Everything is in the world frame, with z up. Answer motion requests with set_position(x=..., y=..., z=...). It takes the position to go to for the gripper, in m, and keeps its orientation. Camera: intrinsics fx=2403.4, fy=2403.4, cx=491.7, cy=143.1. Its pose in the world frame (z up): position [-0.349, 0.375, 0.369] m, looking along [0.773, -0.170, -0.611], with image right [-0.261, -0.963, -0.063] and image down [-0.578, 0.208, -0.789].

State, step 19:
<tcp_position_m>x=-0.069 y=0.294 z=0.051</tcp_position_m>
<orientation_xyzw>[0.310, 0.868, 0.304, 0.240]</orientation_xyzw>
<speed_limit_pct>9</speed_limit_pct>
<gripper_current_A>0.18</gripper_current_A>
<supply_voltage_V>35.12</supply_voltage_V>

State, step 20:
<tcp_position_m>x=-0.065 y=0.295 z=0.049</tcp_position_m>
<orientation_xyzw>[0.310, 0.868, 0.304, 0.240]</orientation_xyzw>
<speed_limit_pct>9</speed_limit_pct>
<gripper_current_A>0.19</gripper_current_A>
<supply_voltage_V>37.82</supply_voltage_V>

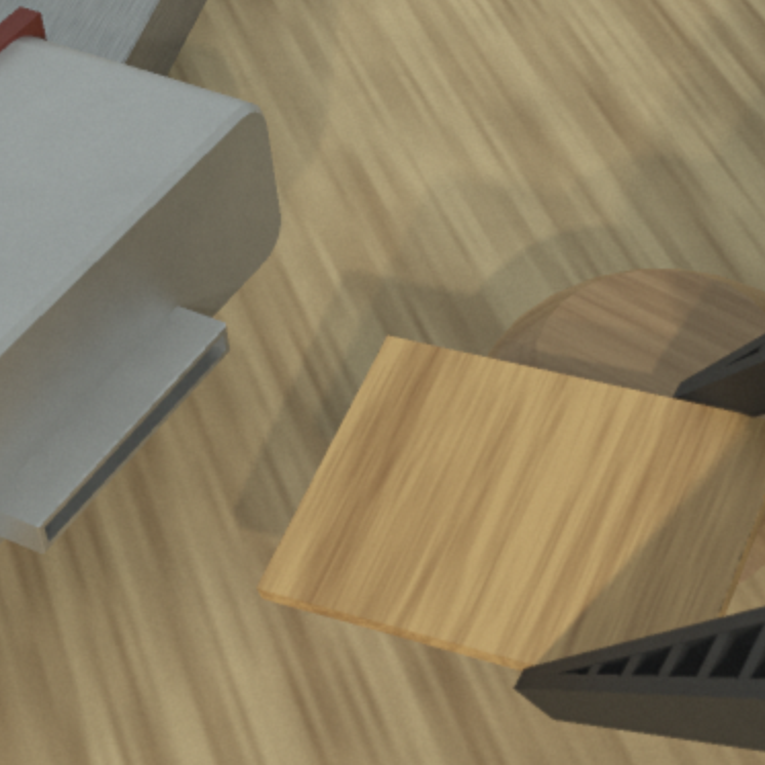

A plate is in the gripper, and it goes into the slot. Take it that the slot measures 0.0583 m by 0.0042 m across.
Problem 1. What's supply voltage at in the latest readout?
37.82 V

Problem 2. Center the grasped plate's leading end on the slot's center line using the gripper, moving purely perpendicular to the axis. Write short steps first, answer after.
Now at x=-0.065 y=0.295 z=0.049
Move by x=-0.004 y=0.004 z=-0.004
x: -0.065 - 0.004 = -0.069
y: 0.295 + 0.004 = 0.299
z: 0.049 - 0.004 = 0.045
Answer: set_position(x=-0.069, y=0.299, z=0.045)

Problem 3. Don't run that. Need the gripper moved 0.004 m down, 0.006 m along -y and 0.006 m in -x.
set_position(x=-0.071, y=0.289, z=0.045)

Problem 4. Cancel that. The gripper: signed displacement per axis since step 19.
x=0.004 y=0.001 z=-0.002
